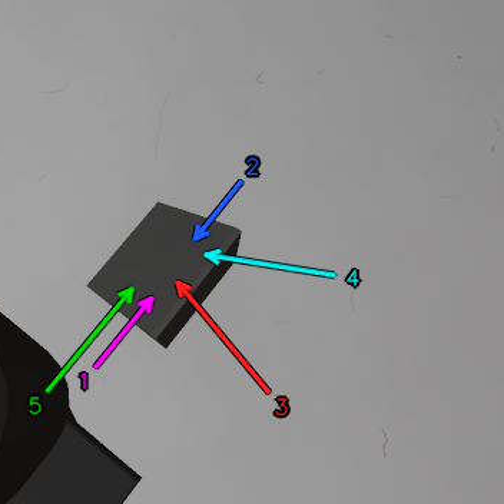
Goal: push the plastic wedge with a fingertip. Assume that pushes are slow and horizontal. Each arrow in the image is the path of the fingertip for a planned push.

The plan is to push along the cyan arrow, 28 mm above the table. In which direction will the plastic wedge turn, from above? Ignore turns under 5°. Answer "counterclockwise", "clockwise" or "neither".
counterclockwise
